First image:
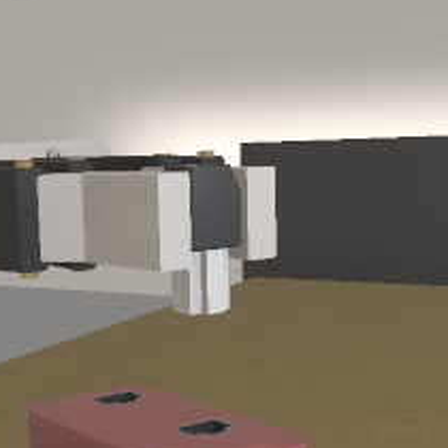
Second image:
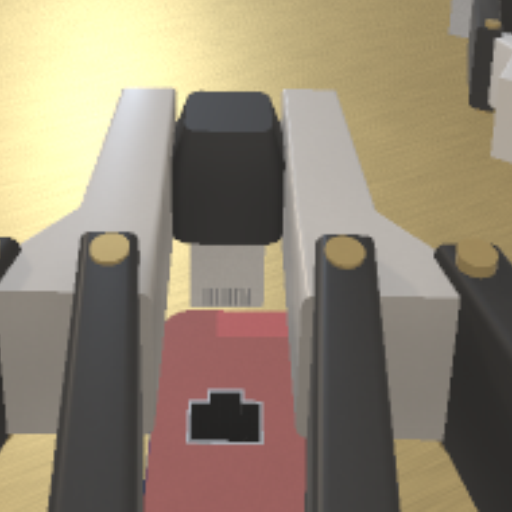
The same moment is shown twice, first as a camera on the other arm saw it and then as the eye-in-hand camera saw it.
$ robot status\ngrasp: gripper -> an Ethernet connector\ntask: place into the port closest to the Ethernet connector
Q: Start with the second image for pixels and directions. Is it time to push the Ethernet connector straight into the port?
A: Yes. It's lined up and straight, so push it straight in.
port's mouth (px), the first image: (203, 427)
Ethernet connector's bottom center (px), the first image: (200, 311)
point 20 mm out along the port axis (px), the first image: (201, 344)
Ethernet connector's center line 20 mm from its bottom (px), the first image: (198, 225)
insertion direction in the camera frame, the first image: [0.04, 0.99, 0.11]
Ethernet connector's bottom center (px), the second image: (226, 291)
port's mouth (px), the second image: (225, 421)
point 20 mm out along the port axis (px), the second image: (226, 330)
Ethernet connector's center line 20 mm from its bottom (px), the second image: (227, 188)
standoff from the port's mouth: 28.0 mm
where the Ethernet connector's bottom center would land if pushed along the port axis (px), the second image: (225, 421)
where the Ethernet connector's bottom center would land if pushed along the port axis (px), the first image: (203, 427)
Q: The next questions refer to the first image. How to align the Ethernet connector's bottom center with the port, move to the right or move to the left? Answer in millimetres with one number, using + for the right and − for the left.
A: 0.0
